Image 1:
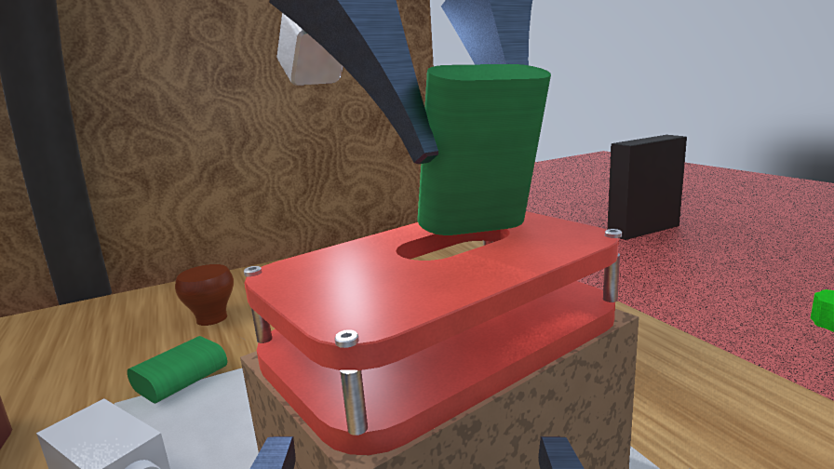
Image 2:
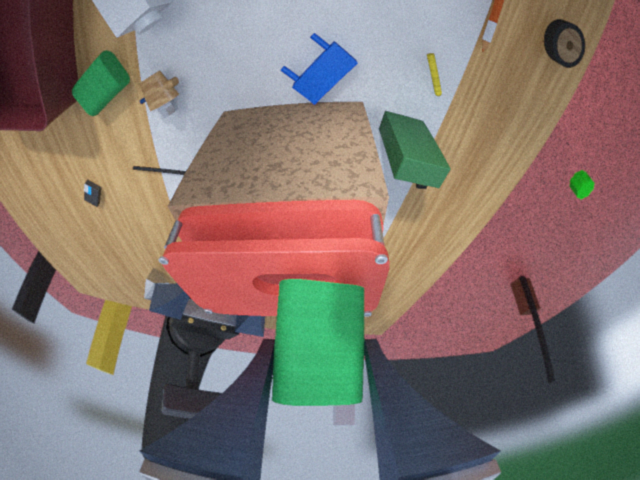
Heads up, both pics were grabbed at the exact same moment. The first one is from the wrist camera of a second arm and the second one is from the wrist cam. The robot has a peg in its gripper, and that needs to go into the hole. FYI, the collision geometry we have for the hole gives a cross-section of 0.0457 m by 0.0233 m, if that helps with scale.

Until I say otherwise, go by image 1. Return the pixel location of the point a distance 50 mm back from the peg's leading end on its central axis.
x=488, y=85
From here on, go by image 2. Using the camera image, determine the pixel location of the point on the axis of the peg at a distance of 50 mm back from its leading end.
x=318, y=392
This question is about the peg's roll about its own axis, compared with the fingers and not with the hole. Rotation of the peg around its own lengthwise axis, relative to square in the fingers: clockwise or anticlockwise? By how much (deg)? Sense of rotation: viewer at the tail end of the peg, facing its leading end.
clockwise, 16°
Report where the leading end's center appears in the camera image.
x=322, y=286
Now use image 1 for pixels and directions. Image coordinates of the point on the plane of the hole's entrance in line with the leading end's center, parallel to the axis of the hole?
x=471, y=228
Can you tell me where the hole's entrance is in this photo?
x=454, y=240
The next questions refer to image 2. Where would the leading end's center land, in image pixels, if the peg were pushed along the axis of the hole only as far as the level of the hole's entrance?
x=322, y=279
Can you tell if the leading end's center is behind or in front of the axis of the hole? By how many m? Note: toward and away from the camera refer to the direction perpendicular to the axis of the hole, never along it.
in front, 0.0072 m
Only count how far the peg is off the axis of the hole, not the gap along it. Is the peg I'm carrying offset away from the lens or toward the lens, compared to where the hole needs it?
It's offset toward the lens.
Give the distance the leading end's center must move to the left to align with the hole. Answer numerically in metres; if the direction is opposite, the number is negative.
0.0131
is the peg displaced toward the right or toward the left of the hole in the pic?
toward the right
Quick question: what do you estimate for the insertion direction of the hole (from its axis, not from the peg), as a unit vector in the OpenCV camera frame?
[0.01, -0.79, 0.62]
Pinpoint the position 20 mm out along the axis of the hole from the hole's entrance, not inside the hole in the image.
x=293, y=322
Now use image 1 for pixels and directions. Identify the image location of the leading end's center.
x=471, y=218
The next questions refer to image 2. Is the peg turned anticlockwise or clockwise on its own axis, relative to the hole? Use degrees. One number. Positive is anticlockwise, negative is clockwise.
-19
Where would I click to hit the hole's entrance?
x=296, y=285
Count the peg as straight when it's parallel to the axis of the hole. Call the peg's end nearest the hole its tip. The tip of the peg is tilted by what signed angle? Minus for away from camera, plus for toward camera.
+15°
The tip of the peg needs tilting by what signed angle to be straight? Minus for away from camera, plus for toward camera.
-15°
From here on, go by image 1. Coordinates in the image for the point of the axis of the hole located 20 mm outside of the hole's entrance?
x=451, y=185
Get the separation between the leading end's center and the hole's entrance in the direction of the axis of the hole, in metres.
0.0039 m
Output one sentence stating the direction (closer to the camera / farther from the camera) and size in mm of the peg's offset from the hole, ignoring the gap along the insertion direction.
The peg is 13.4 mm farther from the camera.
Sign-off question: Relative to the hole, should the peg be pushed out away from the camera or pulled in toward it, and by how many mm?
In toward the camera, 13.4 mm
